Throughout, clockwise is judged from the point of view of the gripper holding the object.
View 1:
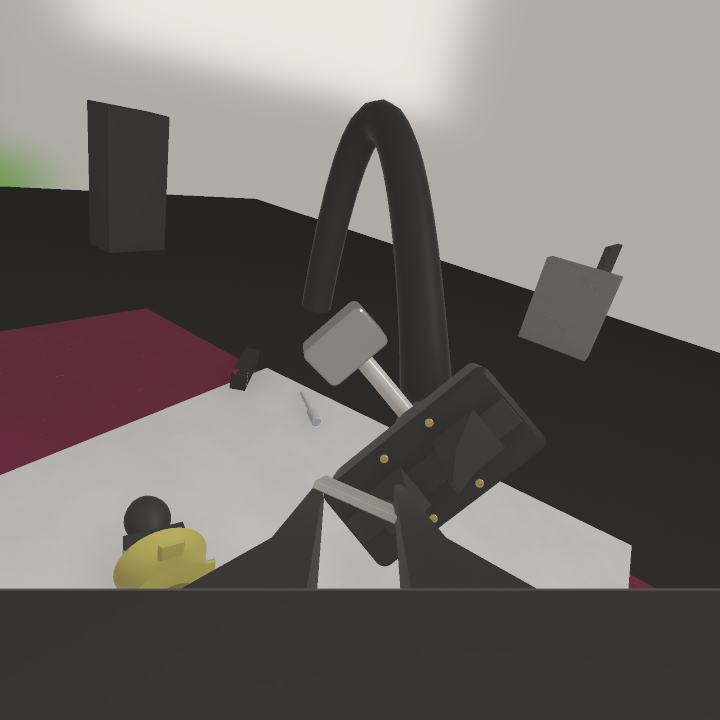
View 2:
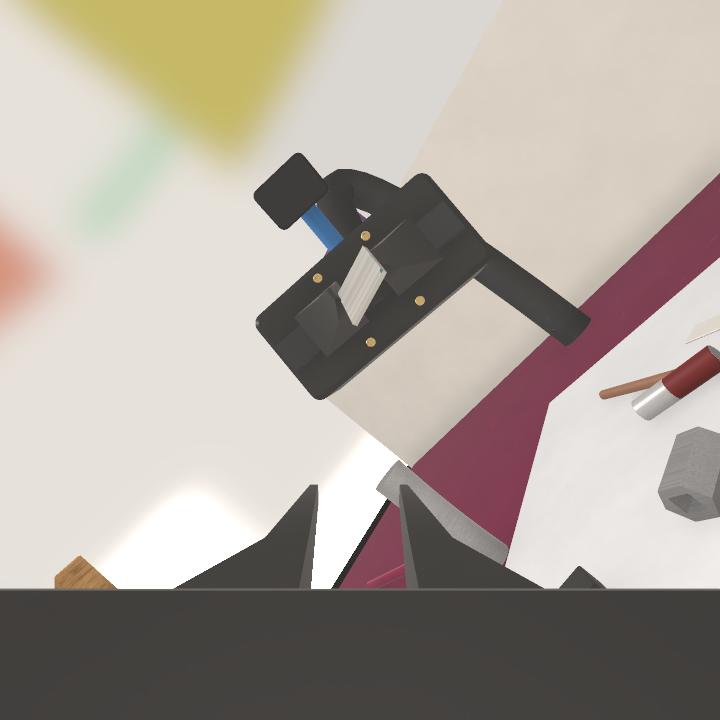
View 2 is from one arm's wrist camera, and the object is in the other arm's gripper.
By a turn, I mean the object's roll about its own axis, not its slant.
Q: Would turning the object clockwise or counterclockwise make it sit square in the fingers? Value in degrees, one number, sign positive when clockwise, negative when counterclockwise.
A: -23
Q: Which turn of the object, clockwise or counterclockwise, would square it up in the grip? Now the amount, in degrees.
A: 23° counterclockwise
